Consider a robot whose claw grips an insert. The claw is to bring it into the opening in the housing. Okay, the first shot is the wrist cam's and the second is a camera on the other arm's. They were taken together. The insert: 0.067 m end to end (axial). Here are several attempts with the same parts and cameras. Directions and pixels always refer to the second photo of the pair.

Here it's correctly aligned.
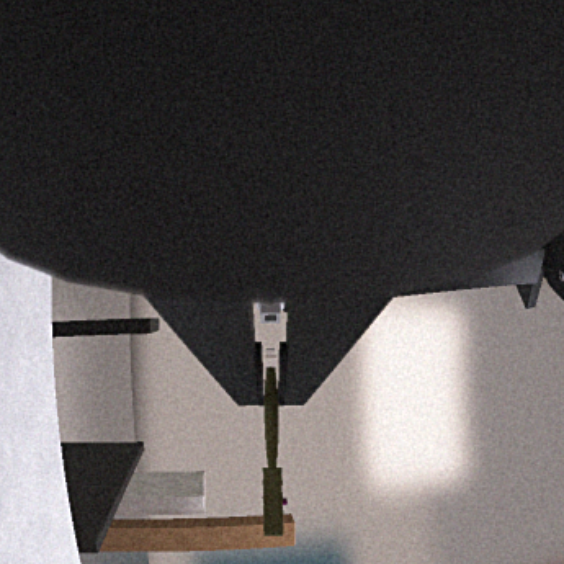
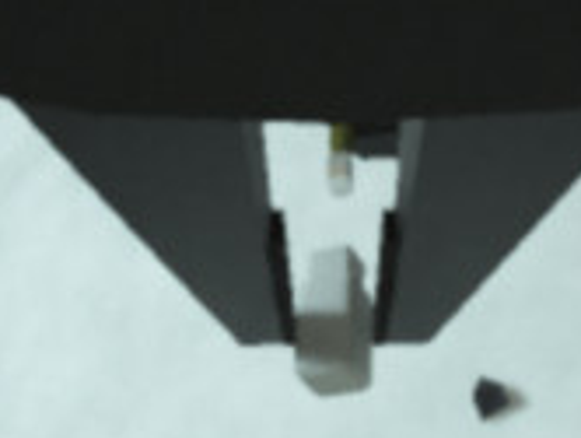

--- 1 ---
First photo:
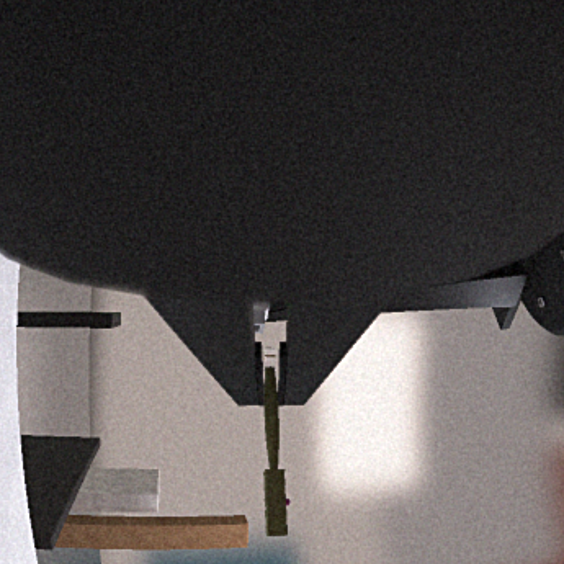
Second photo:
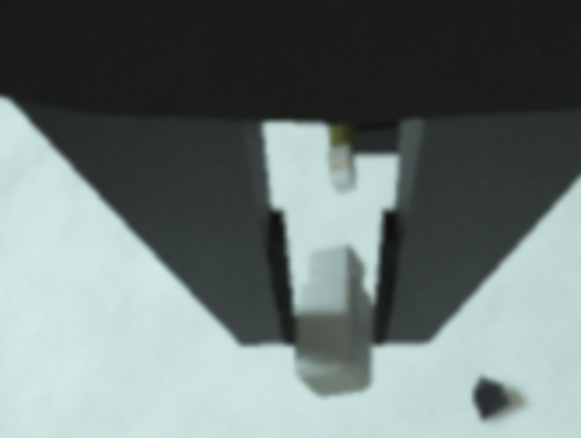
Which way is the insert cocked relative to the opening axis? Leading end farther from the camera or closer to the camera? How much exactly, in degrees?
0°
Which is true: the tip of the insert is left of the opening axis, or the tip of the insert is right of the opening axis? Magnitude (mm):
0.5 mm right
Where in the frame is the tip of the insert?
(342, 188)
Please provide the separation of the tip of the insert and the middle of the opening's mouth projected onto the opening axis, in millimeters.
10.7

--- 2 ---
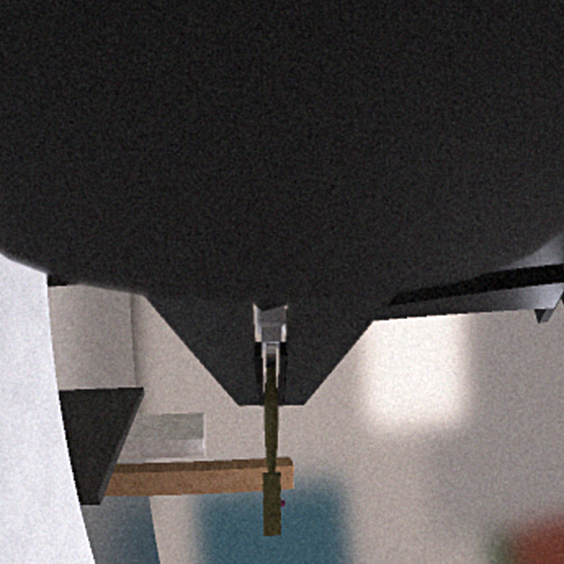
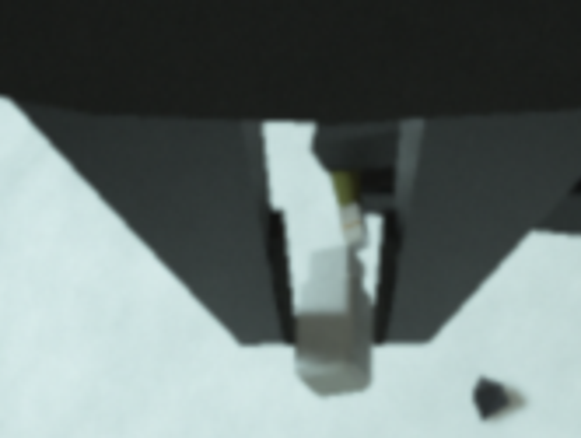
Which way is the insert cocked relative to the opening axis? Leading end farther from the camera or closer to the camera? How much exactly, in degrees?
5° closer
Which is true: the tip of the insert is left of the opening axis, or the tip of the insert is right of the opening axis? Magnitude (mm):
3.5 mm right
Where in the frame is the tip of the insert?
(357, 246)
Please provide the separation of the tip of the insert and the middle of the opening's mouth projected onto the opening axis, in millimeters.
1.7

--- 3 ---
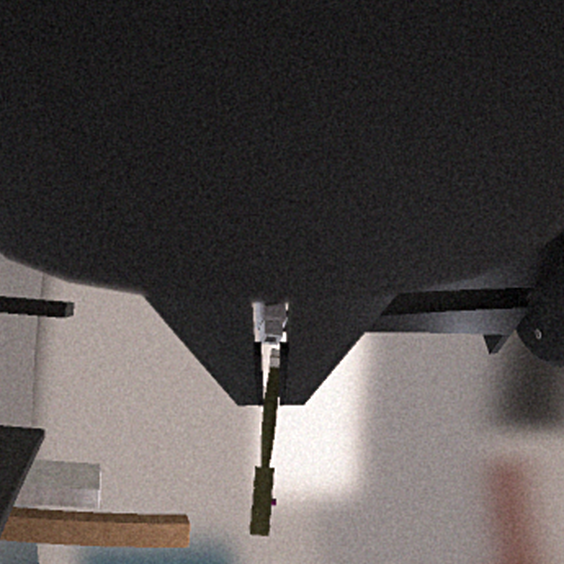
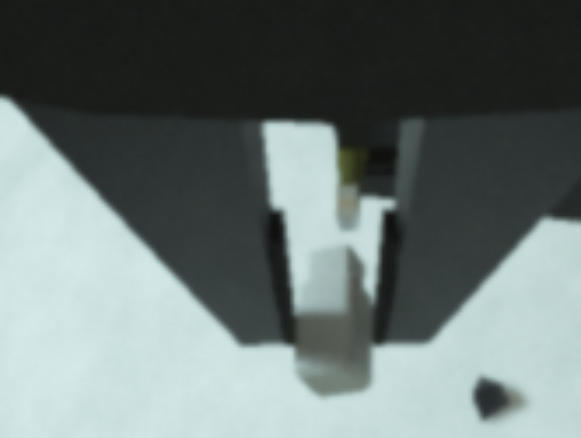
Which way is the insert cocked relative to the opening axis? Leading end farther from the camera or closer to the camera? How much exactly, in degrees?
6° closer
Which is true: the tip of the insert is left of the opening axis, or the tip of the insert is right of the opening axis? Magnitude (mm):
1.5 mm right
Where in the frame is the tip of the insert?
(347, 225)
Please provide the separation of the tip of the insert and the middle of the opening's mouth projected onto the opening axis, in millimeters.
5.7

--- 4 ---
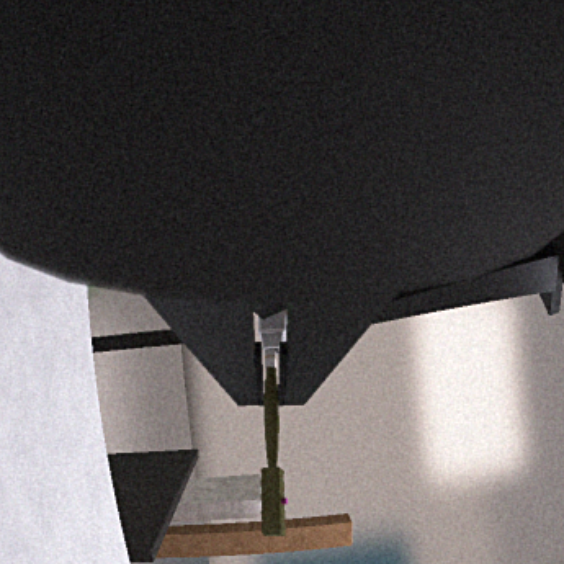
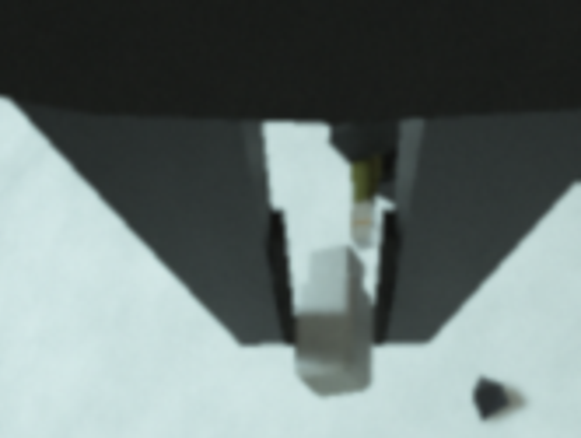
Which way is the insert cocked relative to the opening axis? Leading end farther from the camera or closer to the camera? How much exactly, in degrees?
0°
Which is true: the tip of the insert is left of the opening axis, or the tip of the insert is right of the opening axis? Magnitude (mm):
4.5 mm right
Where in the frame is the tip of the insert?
(363, 245)
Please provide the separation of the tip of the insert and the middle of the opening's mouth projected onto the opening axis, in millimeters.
2.0
